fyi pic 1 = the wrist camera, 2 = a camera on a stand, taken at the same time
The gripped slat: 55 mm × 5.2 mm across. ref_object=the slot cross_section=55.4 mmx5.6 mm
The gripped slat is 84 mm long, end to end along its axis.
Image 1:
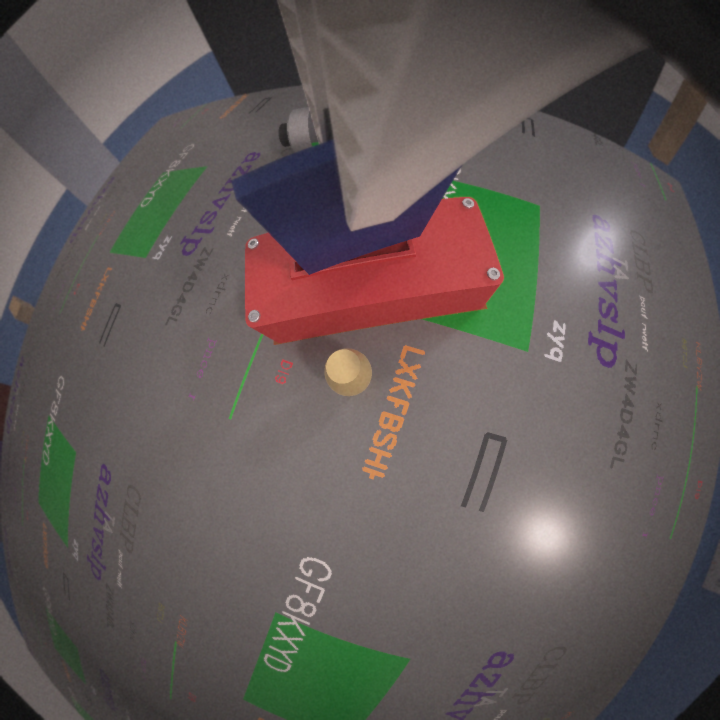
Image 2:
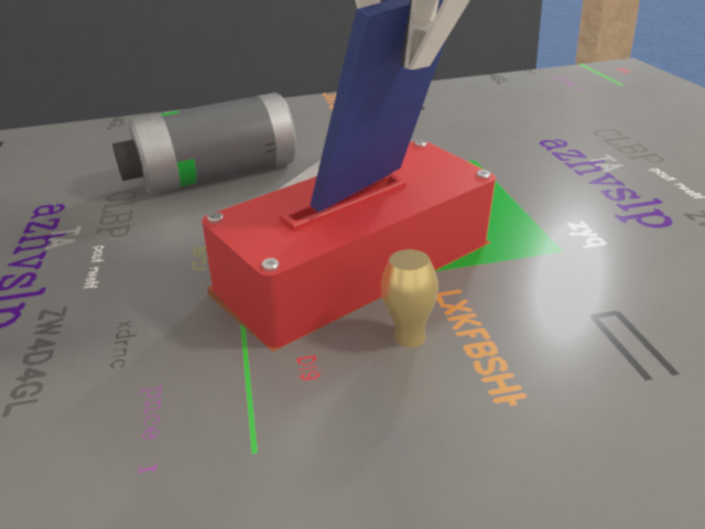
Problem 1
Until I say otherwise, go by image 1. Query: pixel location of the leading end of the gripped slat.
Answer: [363, 249]
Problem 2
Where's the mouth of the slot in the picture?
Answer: [350, 254]
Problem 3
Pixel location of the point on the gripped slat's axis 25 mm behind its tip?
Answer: [362, 231]
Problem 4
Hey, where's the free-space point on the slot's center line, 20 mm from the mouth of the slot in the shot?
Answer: [342, 231]
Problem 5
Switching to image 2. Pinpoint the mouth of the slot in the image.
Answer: [345, 196]
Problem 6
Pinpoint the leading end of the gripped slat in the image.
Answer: [357, 186]
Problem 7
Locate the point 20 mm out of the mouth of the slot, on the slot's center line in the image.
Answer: [345, 154]
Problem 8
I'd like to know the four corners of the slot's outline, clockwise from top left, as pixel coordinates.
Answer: [288, 214], [389, 175], [397, 180], [295, 220]
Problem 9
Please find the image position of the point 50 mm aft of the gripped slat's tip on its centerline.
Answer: [388, 84]
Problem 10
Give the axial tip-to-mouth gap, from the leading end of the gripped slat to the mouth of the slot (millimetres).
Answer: 3.3 mm
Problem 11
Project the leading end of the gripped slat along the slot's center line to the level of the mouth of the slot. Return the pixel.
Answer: [357, 192]
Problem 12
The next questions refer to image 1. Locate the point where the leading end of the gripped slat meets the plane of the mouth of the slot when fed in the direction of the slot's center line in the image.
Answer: [363, 252]
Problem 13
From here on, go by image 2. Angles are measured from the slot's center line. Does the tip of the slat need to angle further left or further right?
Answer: Further right
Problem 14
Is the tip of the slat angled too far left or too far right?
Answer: Too far left
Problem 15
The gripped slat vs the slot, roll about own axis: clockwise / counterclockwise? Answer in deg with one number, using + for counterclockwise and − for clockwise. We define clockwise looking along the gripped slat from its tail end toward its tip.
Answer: 11
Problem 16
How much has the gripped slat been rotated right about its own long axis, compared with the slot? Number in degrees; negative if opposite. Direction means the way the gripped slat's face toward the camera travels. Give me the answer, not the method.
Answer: 11
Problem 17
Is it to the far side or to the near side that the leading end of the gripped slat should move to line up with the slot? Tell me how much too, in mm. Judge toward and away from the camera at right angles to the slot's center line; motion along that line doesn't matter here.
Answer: near side, 3.7 mm
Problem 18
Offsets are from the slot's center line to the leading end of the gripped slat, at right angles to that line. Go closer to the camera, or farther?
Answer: Closer.
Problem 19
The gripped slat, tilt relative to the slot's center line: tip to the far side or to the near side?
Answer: far side
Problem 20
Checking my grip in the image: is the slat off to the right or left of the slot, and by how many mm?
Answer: Right, 5.4 mm
